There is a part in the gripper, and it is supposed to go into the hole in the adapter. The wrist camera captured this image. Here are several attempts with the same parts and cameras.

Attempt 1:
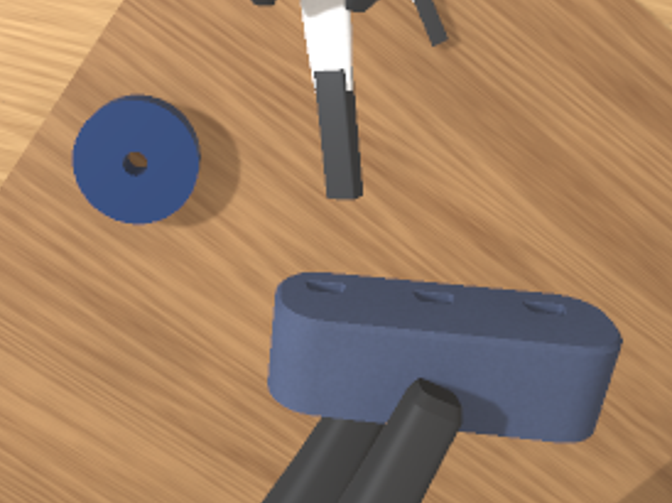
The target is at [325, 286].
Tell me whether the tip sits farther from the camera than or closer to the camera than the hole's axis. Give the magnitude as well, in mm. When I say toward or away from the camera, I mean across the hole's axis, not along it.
closer, 3.7 mm

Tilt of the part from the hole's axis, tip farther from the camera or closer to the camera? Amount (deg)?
closer, 4 degrees

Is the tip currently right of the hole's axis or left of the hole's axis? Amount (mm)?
right, 1.1 mm

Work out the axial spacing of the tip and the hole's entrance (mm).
16.8 mm

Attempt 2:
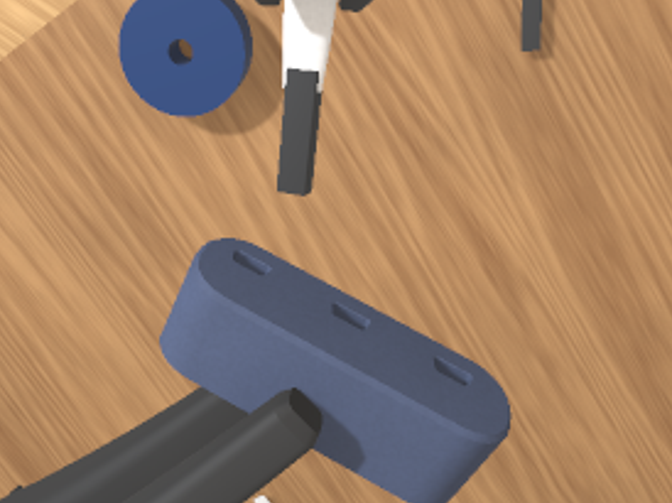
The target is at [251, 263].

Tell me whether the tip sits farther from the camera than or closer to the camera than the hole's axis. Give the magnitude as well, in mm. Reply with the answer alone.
farther, 4.6 mm

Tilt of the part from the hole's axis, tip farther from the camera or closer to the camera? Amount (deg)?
closer, 6 degrees

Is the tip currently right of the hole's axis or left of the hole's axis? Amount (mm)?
right, 0.9 mm

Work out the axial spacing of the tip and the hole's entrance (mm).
11.6 mm

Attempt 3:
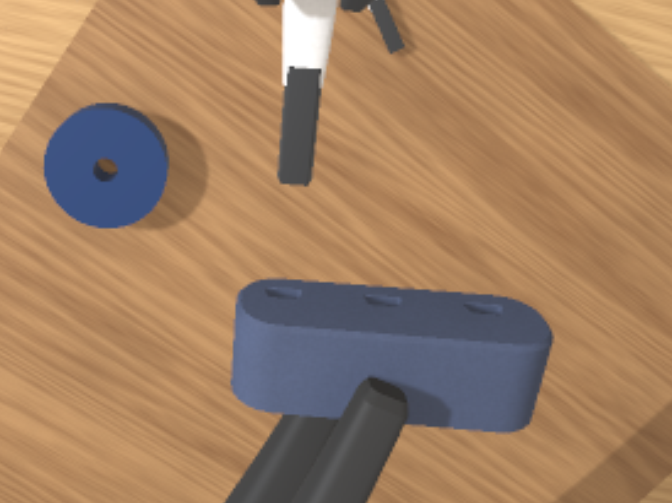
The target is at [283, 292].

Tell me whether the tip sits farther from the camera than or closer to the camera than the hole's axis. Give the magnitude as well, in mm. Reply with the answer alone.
closer, 3.8 mm

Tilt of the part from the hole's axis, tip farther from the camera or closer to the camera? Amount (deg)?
farther, 7 degrees

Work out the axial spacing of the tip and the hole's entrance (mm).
21.6 mm

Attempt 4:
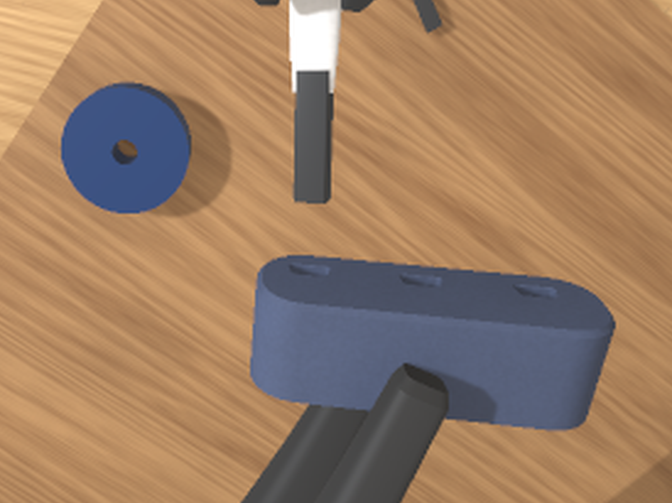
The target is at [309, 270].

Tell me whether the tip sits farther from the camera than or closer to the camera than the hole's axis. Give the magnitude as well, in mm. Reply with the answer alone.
closer, 3.0 mm

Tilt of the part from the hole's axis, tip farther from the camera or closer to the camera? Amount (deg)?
closer, 8 degrees

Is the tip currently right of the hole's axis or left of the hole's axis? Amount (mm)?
left, 0.8 mm

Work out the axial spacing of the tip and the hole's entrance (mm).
12.4 mm

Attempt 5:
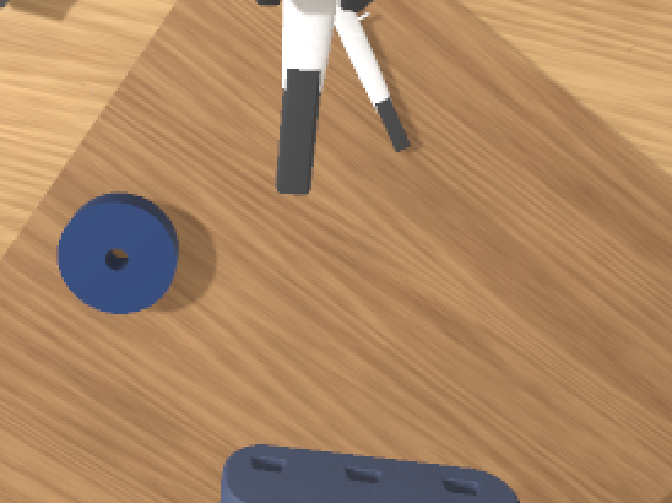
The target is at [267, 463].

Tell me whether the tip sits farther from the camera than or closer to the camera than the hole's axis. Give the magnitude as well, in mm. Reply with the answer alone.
0.0 mm

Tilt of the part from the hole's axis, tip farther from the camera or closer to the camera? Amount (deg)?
0 degrees

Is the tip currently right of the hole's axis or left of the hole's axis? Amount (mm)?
0.0 mm

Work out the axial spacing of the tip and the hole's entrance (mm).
51.9 mm

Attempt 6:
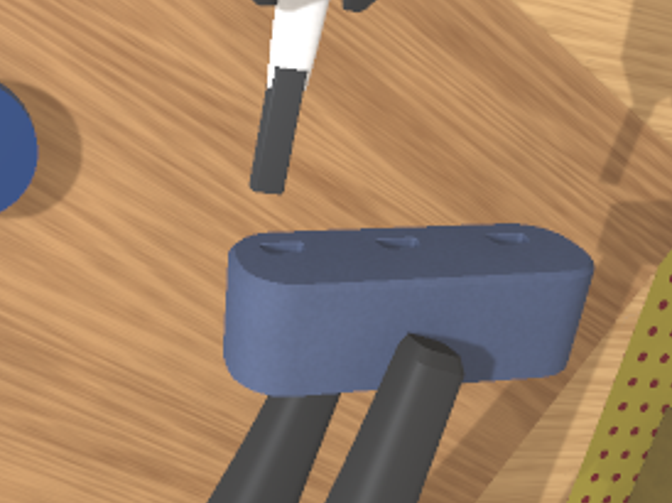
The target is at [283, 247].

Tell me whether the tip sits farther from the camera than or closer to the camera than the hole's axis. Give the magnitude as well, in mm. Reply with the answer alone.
farther, 10.8 mm

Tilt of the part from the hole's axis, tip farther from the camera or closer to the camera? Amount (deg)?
closer, 2 degrees

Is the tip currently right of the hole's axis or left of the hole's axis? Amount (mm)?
left, 2.9 mm

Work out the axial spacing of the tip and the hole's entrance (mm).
3.9 mm

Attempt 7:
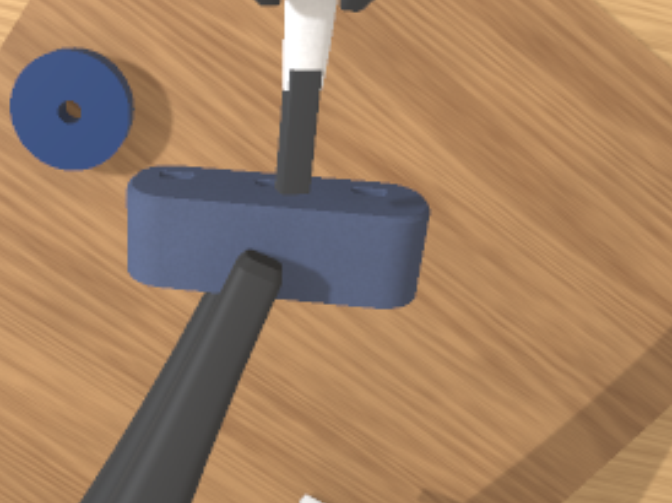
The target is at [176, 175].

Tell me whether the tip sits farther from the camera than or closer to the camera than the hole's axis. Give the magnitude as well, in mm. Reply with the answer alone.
closer, 20.3 mm

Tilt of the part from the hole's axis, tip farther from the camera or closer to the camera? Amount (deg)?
0 degrees

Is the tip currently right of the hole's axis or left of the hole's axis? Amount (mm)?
right, 19.0 mm

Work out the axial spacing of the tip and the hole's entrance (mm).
5.9 mm

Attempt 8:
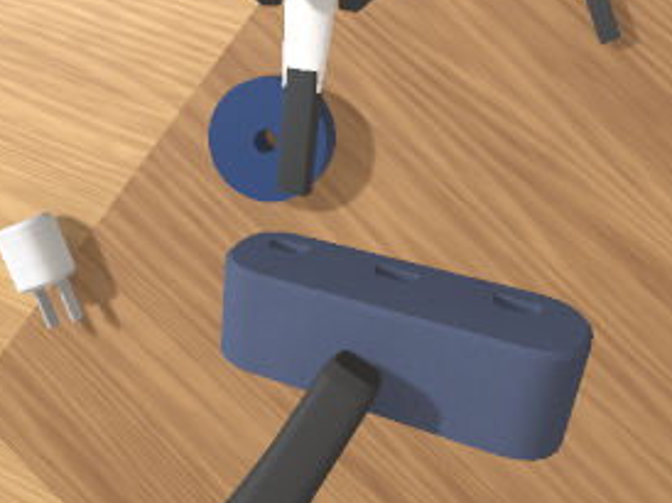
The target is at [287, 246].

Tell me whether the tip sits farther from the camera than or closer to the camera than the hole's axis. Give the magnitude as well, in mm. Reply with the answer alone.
0.0 mm

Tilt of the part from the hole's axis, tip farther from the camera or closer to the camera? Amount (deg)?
0 degrees

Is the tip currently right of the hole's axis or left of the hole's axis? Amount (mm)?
0.0 mm

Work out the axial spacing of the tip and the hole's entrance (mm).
9.0 mm
